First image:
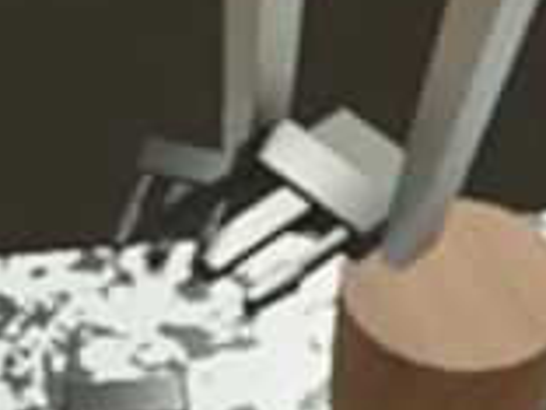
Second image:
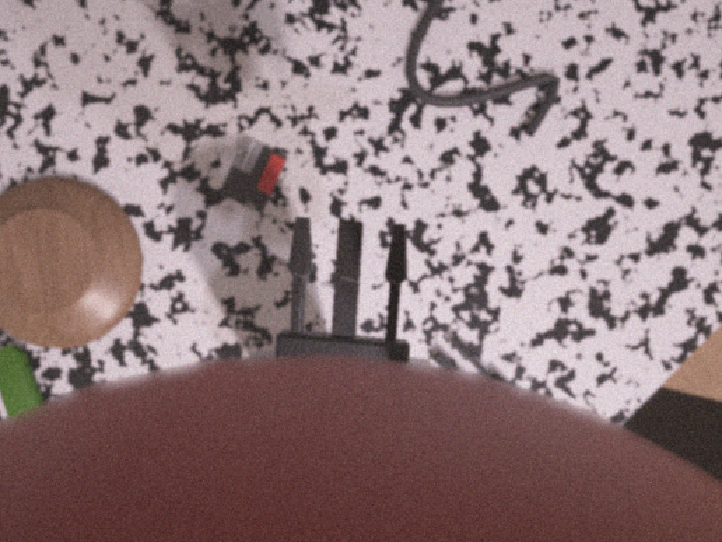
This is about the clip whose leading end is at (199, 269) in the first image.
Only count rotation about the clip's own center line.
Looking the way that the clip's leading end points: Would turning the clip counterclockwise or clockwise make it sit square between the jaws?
clockwise
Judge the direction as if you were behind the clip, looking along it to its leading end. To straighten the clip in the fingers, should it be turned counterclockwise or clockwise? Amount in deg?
6° clockwise
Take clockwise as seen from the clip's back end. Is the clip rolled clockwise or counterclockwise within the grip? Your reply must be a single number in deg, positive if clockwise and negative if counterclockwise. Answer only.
-6
